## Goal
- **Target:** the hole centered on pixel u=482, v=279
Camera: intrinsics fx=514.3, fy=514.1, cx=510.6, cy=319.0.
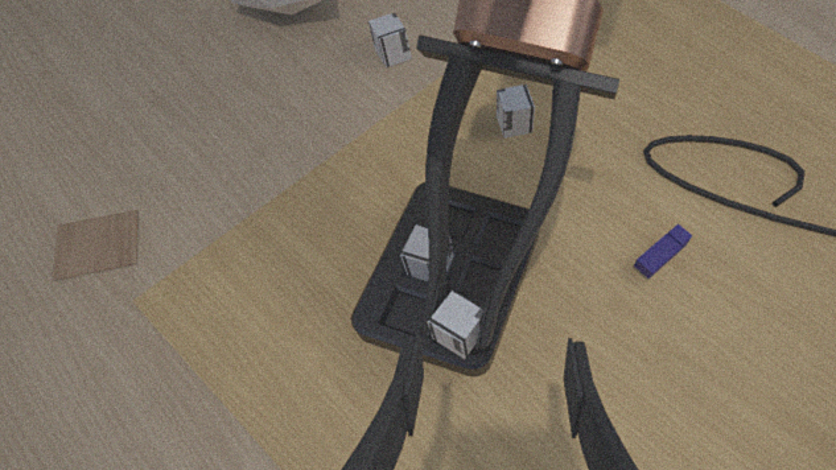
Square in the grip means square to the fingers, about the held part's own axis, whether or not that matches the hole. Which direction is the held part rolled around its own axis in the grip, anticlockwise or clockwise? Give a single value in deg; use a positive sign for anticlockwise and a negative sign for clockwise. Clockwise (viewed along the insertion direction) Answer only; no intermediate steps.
-17

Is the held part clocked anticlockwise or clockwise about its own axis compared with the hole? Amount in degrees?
14 degrees clockwise

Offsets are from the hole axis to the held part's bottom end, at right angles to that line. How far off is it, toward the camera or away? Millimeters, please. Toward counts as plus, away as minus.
+30.3 mm

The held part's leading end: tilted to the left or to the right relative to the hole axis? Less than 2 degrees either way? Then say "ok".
ok

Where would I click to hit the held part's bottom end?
[460, 334]

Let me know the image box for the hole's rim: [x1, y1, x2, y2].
[458, 258, 506, 300]

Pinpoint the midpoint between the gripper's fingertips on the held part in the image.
[455, 338]

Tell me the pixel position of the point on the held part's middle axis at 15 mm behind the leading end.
[457, 322]

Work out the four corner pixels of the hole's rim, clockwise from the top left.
[471, 258], [506, 268], [494, 300], [458, 289]

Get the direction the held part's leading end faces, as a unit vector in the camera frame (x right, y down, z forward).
[-0.02, 0.40, 0.92]

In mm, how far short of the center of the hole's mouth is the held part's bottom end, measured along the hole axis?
2.8 mm

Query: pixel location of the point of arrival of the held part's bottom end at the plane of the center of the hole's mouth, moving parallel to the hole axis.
[460, 336]

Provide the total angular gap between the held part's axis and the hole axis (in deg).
0
